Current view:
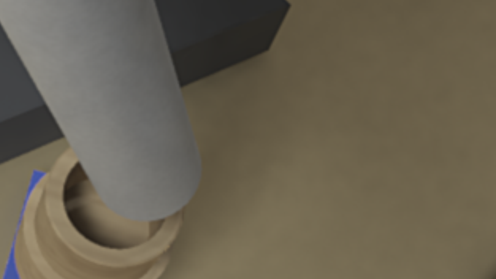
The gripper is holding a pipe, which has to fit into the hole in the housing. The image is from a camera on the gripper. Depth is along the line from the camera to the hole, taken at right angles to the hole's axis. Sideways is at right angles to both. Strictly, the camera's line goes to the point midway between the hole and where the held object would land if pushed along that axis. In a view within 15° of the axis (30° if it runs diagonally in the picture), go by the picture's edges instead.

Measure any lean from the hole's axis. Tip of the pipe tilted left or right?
Right
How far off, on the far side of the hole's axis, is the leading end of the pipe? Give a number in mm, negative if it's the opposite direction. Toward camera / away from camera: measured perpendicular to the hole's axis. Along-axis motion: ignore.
3
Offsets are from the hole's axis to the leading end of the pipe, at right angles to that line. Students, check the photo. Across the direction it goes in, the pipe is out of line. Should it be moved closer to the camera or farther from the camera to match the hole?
Closer
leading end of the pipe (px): (146, 170)
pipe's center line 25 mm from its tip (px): (118, 104)
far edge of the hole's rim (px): (140, 156)
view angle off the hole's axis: 22 degrees
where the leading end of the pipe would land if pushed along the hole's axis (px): (135, 189)
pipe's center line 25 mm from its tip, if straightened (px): (185, 105)
